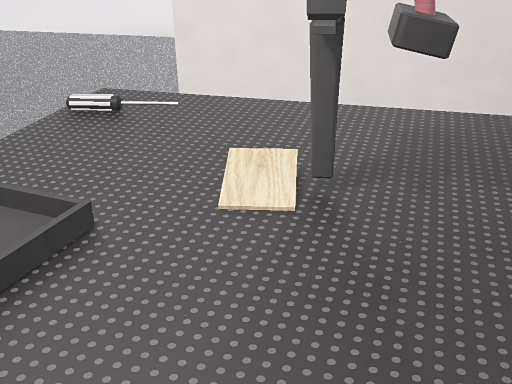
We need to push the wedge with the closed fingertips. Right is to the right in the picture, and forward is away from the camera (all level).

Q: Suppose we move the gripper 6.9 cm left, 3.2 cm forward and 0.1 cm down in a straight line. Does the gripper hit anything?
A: Yes.
